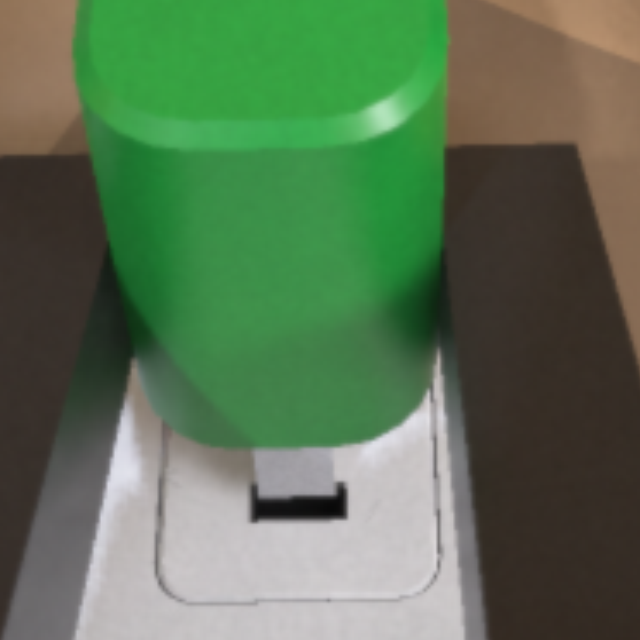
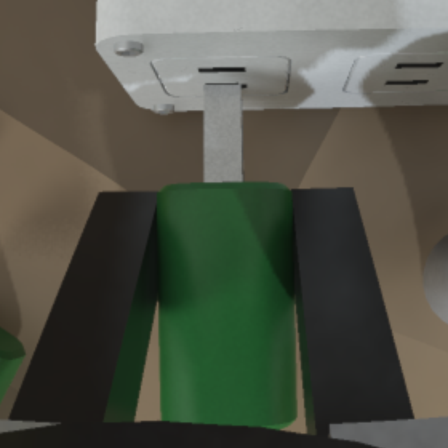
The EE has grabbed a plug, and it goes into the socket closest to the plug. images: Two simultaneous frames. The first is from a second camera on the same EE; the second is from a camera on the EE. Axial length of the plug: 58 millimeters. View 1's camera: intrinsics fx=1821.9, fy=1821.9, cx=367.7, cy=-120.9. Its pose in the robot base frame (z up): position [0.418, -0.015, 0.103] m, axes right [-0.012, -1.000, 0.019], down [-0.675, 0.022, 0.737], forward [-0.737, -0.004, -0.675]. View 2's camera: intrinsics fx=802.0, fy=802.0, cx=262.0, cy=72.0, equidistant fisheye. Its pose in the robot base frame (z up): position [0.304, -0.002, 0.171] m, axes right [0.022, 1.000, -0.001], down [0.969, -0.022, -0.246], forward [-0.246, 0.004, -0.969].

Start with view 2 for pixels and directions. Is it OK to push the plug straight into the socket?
Yes. It's lined up and straight, so guide it straight in.
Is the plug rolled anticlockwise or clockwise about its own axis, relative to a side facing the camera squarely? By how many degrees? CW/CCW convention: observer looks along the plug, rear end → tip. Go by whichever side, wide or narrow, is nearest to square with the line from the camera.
anticlockwise, 3°
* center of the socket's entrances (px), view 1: (298, 430)
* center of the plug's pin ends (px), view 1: (297, 418)
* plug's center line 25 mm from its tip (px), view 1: (284, 265)
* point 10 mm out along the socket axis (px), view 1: (293, 376)
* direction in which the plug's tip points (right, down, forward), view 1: [0.01, 0.68, 0.73]
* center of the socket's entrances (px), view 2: (223, 78)
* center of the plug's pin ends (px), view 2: (223, 91)
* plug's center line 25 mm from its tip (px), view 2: (225, 231)
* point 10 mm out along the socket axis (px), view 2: (224, 133)
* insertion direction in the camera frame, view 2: [-0.02, -0.97, 0.25]
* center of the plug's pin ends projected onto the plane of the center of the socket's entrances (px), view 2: (223, 78)
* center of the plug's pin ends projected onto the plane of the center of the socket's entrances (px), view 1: (298, 431)
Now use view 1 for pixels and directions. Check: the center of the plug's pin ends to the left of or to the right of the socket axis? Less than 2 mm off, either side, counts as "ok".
ok
